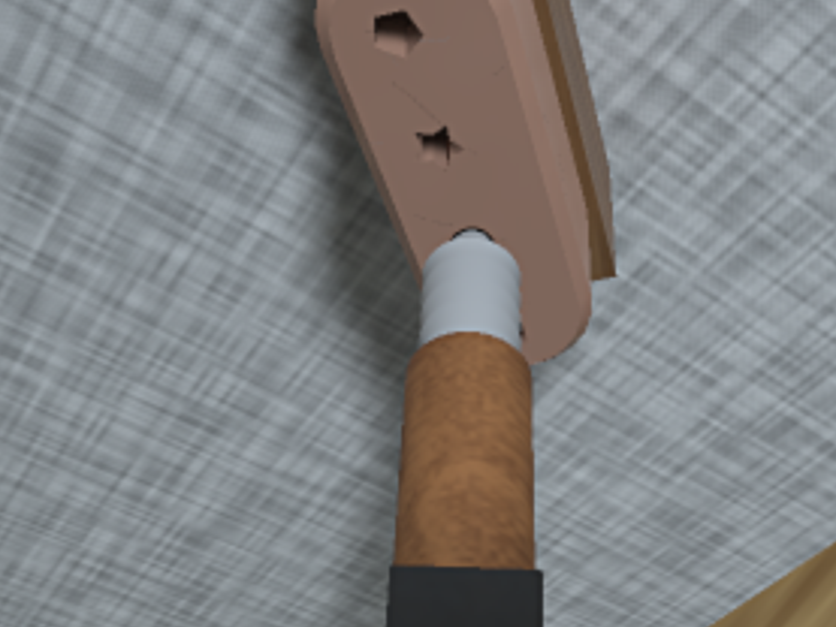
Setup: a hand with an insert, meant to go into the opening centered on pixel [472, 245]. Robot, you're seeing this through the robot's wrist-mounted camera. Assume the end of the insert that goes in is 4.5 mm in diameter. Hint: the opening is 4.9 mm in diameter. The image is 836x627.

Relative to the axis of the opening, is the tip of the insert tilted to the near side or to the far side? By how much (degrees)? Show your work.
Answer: If it were straight, the insert would be seen about 40° from end-on
It's seen about 36° from end-on
Its tail end leans 40 - 36 = 4° to the near side, so its tip points to the far side
Answer: Far side, 4 degrees
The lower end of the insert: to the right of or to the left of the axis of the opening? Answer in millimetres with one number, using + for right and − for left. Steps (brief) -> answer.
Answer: Tip at (472, 247), opening at (472, 245)
Gap along the axis ≈ 8.9 mm
Pushed straight in, it lands at (473, 194)
Its miss has a component of 0.0 px left
Scale that way ≈ 8.83 px/mm
Offset = 0.0 / 8.83 = 0.0 mm
Answer: 0.0
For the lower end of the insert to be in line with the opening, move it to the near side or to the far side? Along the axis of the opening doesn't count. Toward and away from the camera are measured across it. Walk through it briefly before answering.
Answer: Tip at (472, 247), opening at (472, 245)
Gap along the axis ≈ 8.9 mm
Pushed straight in, it lands at (473, 194)
Its miss has a component of 51.3 px to the near side
Scale that way ≈ 7.25 px/mm
Offset = 51.3 / 7.25 = 7.1 mm
Answer: Far side
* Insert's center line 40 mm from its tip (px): (465, 524)
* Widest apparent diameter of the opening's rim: 43 px
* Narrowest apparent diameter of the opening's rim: 34 px
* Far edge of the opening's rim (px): (471, 262)
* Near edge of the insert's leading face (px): (472, 229)
